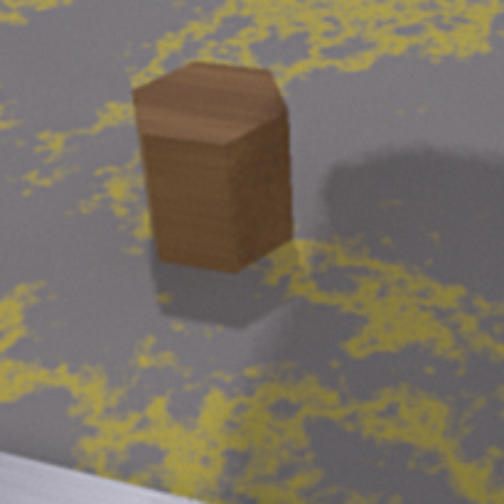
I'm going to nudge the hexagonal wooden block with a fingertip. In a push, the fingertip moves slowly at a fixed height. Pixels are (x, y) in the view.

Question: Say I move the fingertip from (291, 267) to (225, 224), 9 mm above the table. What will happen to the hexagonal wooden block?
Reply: It slides, and turns clockwise by about 25° (seen from above).
